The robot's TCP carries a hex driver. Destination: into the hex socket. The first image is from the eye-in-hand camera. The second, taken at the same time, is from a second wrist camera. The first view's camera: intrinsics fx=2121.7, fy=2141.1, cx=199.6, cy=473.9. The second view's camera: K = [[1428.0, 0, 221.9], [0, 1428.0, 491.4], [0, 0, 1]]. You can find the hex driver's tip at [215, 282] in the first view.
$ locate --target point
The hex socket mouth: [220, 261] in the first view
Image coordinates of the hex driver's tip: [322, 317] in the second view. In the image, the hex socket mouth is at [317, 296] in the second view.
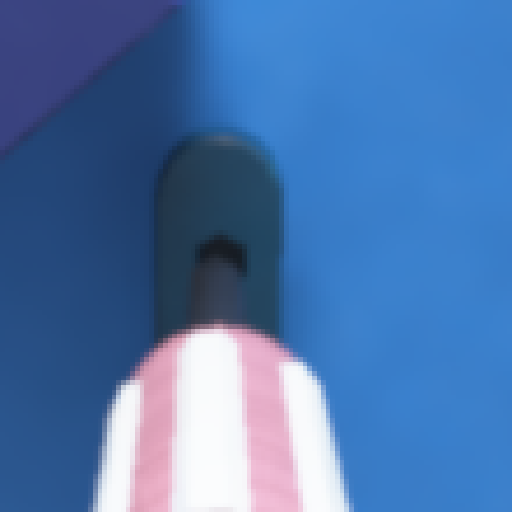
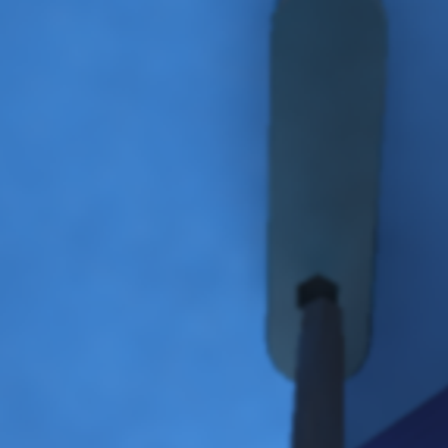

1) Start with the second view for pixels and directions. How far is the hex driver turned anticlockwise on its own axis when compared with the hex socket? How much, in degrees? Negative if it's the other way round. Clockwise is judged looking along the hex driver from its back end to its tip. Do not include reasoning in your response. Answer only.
0.0
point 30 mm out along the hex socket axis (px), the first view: [215, 305]
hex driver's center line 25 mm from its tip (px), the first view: [216, 322]
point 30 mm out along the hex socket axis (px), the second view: [321, 372]
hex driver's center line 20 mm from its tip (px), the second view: [320, 369]
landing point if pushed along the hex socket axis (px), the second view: [320, 292]
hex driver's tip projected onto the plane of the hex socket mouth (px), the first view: [217, 267]
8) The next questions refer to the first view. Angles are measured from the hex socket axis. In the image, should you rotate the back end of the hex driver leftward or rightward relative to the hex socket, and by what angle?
Leftward, 1.9°
